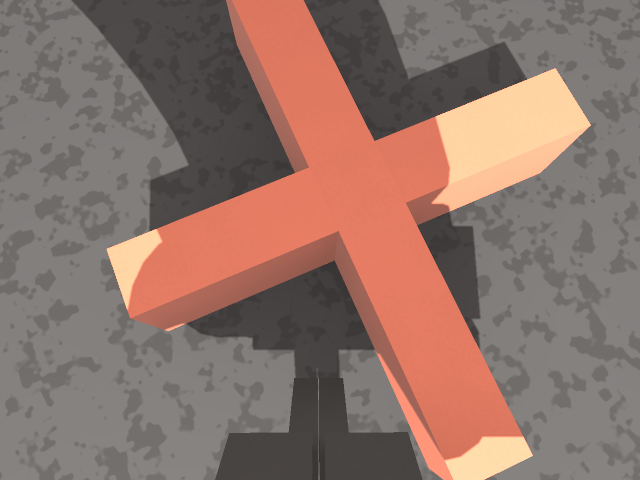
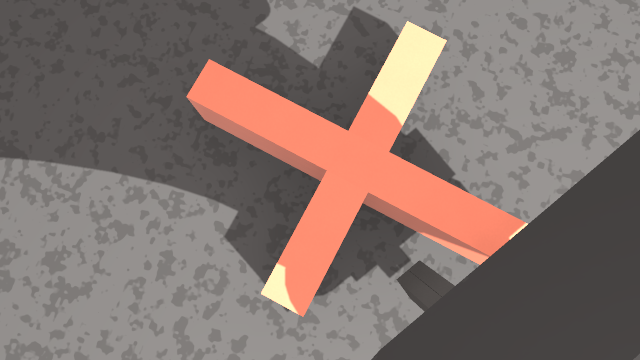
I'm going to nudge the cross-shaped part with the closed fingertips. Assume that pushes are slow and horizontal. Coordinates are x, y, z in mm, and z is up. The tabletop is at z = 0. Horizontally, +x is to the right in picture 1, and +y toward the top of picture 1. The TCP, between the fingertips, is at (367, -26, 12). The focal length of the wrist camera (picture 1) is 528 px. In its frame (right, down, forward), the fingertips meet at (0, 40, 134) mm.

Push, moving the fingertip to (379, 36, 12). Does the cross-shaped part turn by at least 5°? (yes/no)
no
